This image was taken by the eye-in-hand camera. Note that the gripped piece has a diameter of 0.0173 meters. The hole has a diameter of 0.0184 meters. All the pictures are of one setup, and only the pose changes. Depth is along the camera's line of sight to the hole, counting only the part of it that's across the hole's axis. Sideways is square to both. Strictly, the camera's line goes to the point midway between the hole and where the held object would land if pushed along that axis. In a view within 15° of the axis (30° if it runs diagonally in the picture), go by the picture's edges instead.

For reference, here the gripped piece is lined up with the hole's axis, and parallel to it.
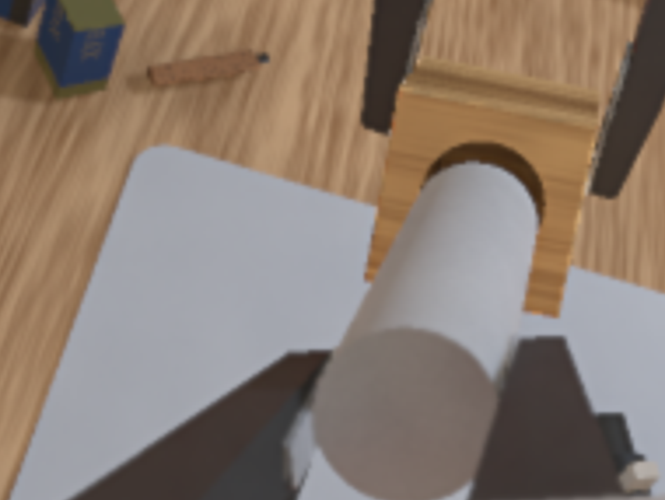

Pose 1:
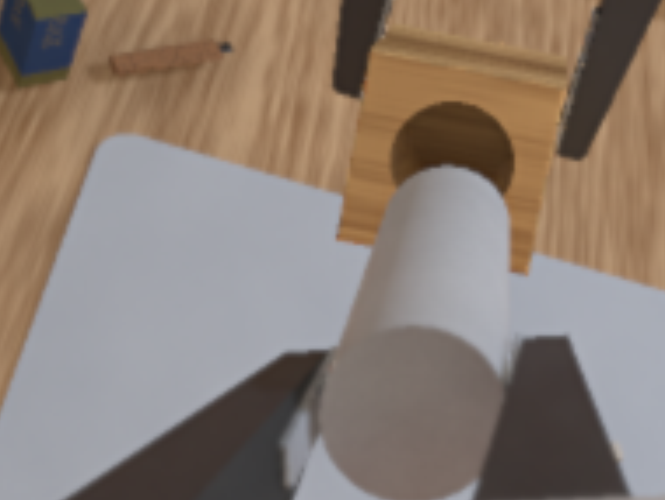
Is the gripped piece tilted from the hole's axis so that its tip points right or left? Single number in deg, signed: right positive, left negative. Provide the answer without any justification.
-2
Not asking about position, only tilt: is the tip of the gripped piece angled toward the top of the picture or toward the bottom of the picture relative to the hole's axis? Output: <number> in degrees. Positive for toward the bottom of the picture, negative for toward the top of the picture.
0
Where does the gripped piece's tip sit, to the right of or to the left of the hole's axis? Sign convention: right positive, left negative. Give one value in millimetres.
0.5
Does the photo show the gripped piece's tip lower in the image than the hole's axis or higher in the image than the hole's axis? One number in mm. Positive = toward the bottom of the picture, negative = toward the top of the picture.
5.3
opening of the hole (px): [452, 162]
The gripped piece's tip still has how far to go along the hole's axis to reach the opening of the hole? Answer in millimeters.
Can't tell exactly when looking along the axis: roughly 6 to 28 mm. A look from the side would help.

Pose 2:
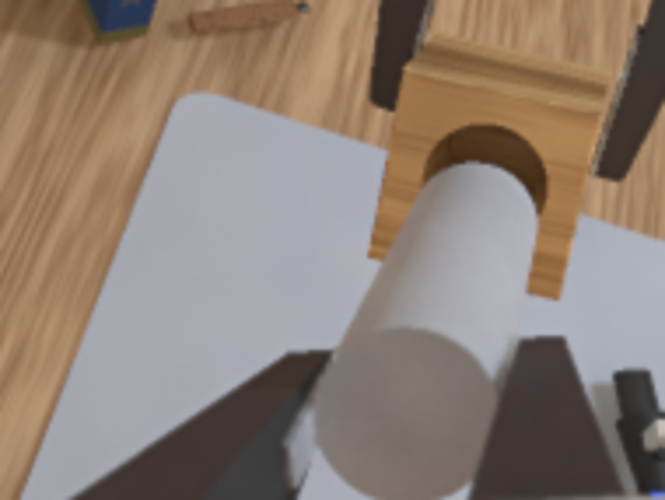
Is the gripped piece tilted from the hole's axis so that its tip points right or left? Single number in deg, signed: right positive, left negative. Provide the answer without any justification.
-1
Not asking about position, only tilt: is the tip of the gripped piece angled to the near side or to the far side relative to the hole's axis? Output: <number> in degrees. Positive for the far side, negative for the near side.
3
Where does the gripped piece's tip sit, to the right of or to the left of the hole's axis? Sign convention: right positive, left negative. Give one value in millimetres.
0.9
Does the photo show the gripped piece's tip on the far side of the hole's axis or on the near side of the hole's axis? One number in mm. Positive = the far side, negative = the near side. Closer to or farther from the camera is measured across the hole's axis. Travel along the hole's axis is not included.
1.8
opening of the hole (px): [484, 184]
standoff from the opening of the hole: 12.2 mm

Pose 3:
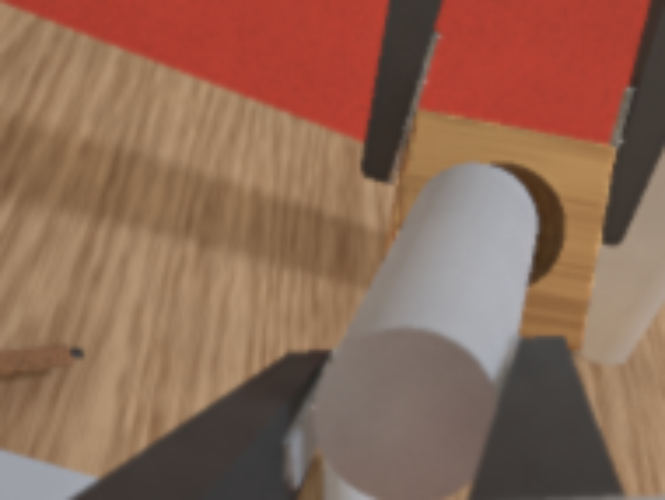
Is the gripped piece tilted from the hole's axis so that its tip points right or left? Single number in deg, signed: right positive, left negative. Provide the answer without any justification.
10
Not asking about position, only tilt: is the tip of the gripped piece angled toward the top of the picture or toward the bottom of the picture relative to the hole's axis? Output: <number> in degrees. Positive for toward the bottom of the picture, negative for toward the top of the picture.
-18
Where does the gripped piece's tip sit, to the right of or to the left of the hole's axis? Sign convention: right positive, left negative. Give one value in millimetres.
-4.4
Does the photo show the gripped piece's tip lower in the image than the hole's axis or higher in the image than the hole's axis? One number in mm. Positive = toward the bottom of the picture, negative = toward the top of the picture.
-0.2
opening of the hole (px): [501, 227]
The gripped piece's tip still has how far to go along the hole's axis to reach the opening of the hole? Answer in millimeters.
Can't tell exactly when looking along the axis: roughly 0 to 17 mm. A look from the side would help.

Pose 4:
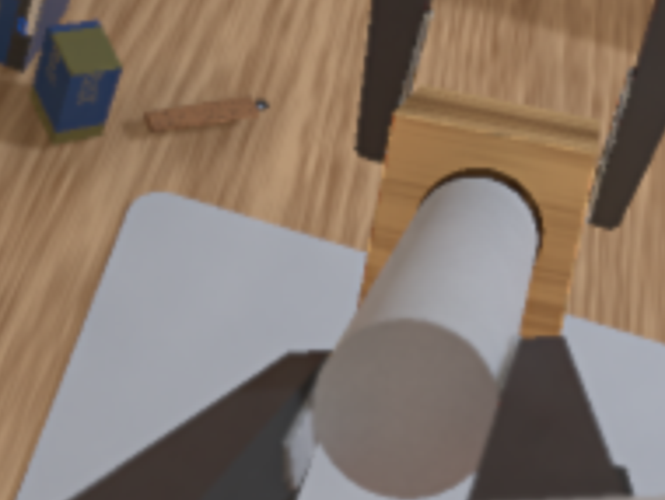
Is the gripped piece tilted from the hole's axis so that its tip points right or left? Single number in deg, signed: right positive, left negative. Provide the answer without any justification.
0
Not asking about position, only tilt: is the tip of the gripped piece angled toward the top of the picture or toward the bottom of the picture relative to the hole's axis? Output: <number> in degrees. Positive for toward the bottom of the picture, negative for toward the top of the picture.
0
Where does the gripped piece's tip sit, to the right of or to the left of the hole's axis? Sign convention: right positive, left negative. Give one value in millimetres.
-0.1
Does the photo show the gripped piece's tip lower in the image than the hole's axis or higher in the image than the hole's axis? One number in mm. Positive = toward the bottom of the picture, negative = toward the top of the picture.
-0.1
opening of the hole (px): [478, 231]
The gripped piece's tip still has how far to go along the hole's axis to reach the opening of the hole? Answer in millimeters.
Can't tell exactly when looking along the axis: roughly 0 to 16 mm. A look from the side would help.

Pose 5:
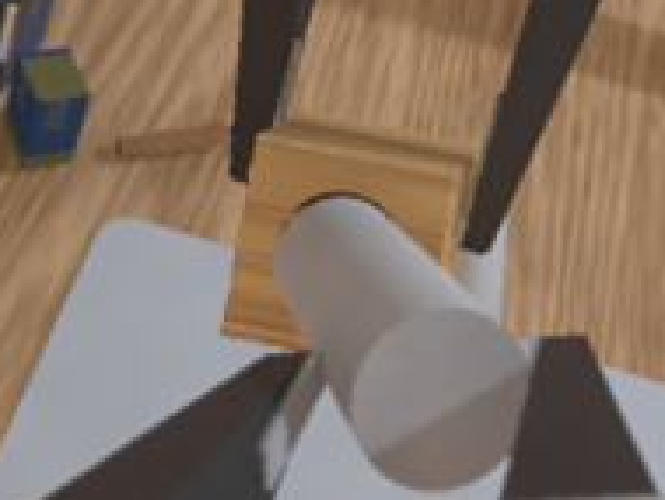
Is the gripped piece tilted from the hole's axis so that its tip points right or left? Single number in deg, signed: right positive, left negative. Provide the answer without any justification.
-21
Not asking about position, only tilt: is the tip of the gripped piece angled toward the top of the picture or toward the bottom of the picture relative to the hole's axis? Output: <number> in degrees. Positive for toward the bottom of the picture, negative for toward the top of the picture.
1
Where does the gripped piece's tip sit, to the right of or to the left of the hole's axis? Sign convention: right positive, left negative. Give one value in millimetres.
1.9
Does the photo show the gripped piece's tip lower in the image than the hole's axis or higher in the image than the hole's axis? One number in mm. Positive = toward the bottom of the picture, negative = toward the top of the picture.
-1.4
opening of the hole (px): [340, 255]
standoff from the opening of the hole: 9.3 mm

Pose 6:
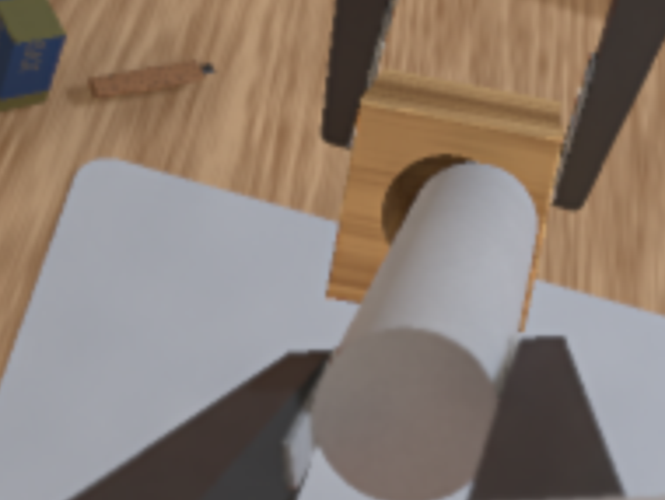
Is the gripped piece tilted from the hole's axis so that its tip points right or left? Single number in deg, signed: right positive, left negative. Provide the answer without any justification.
2
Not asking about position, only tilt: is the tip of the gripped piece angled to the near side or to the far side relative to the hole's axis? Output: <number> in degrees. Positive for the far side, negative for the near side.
-1
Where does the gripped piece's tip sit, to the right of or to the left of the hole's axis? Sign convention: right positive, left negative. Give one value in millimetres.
4.1
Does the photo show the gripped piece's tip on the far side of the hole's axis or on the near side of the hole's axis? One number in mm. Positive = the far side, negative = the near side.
-2.4
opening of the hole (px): [445, 217]
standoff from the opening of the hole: 9.2 mm

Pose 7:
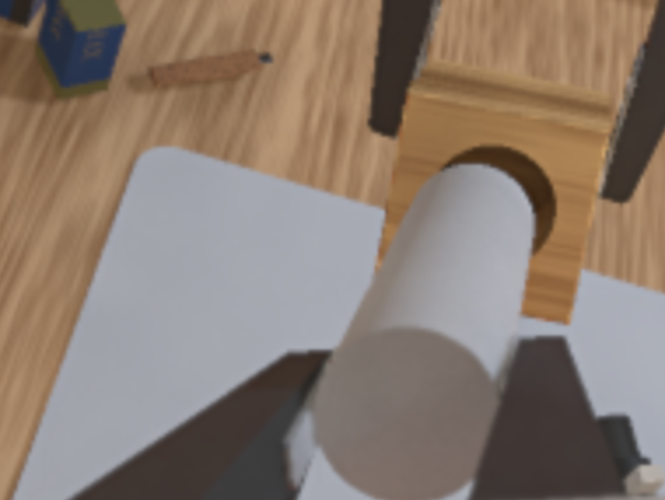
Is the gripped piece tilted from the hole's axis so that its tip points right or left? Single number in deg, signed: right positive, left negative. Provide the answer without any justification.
0
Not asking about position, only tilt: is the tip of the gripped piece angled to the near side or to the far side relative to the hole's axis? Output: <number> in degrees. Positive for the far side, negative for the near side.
0
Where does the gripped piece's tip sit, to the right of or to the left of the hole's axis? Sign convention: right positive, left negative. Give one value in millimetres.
-2.0
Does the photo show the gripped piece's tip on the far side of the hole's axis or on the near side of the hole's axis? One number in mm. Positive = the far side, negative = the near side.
1.0
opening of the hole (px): [491, 207]
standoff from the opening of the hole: 8.0 mm
